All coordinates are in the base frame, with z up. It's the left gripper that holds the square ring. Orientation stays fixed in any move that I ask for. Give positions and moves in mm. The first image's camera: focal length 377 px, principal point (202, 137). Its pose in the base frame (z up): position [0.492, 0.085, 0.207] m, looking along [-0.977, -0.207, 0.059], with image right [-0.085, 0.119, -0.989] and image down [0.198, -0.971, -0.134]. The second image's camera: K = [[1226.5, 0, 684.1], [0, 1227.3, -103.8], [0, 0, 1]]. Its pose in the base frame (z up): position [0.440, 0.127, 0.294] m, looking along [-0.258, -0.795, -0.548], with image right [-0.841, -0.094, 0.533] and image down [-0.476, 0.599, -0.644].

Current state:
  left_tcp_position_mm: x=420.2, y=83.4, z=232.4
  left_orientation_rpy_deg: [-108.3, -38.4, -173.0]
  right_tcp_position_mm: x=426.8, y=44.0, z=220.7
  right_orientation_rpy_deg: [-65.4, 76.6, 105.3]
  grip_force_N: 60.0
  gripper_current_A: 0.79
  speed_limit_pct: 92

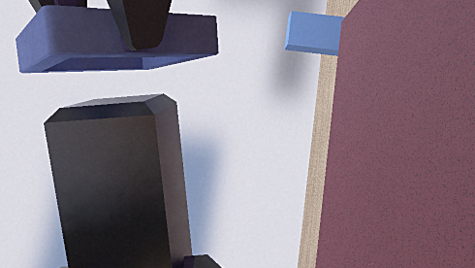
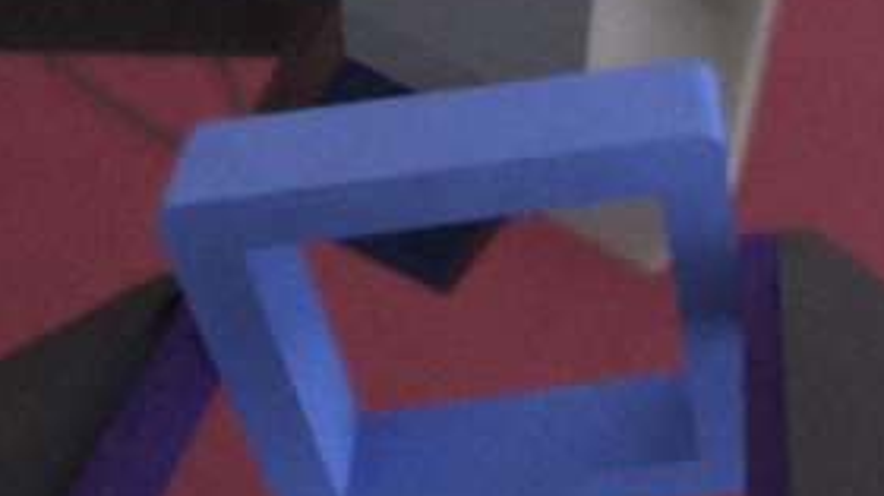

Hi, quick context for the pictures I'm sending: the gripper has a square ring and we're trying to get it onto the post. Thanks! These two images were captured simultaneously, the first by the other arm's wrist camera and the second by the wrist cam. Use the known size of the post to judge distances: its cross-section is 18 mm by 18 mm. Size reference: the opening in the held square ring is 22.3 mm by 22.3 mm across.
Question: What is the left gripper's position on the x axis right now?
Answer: 420.2 mm
